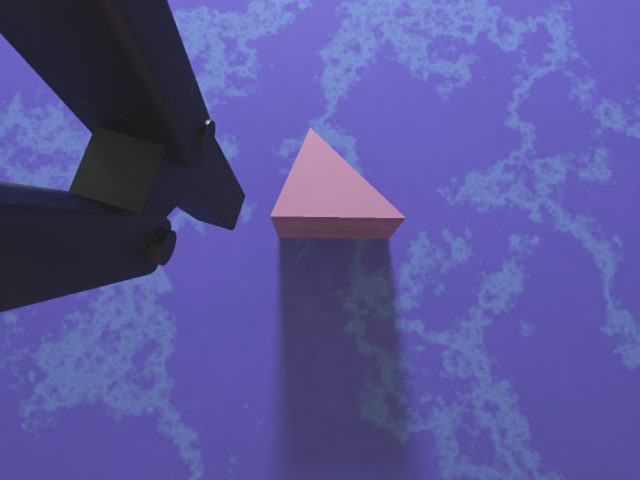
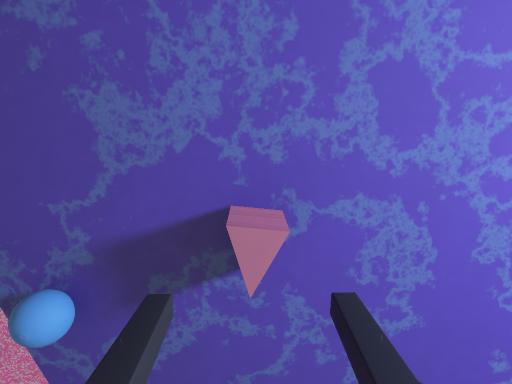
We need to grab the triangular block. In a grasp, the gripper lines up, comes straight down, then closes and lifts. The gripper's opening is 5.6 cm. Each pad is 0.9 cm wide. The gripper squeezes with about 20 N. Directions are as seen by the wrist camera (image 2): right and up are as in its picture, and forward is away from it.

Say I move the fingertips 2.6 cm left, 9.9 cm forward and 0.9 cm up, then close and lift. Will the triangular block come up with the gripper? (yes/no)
no

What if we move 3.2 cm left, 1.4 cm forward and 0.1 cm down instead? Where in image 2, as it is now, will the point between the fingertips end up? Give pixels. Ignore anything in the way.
(172, 291)

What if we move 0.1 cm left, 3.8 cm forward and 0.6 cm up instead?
(250, 261)

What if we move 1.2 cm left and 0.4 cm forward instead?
(221, 300)

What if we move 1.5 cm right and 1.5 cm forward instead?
(289, 290)
